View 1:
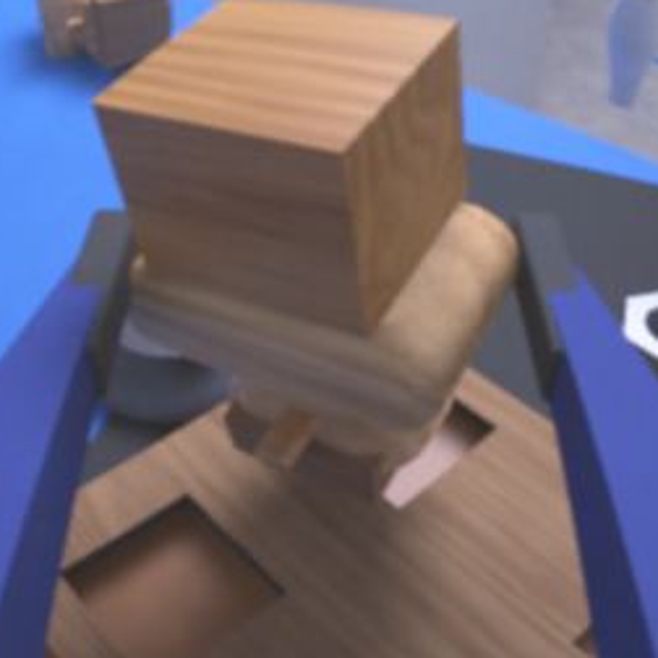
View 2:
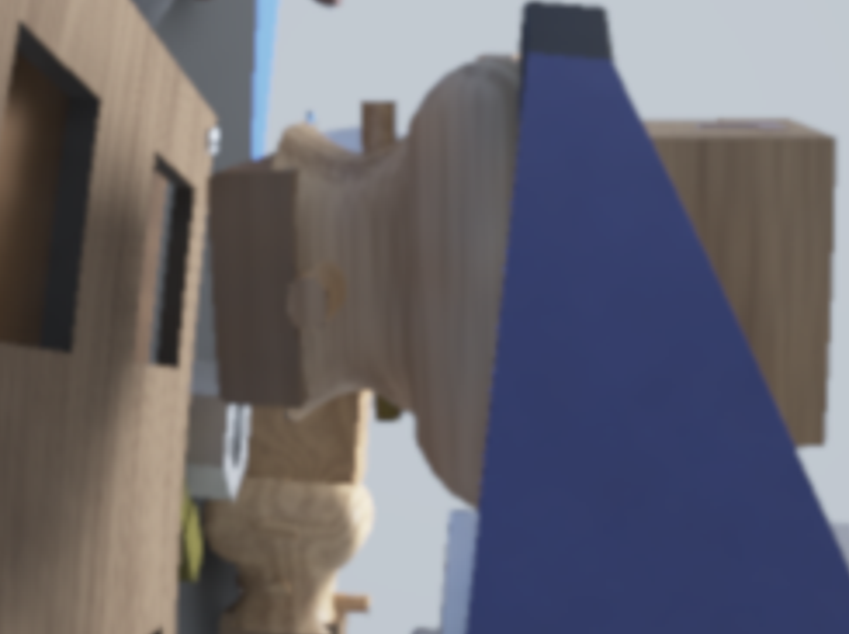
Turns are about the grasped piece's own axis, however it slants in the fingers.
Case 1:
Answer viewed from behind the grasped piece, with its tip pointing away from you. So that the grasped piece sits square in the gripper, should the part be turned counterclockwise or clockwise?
Counterclockwise
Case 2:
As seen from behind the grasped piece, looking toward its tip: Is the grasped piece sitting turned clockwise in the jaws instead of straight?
Yes
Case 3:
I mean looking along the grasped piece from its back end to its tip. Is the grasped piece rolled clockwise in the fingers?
Yes
